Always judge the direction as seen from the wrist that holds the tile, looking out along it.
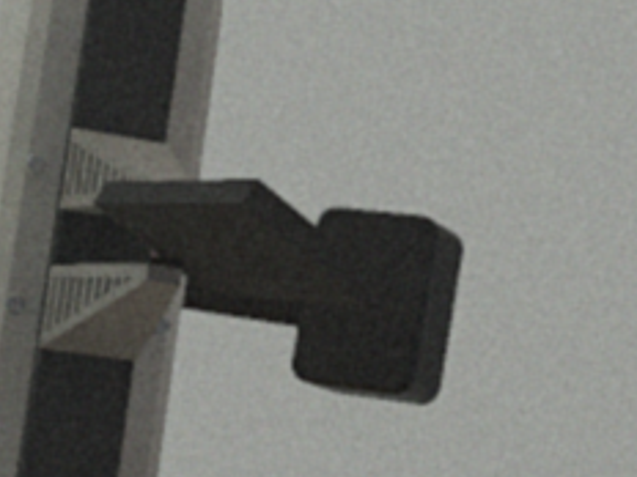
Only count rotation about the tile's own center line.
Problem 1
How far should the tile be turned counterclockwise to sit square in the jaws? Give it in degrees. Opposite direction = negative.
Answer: -27
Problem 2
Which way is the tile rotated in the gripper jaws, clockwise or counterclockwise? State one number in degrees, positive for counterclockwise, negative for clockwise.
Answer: +27
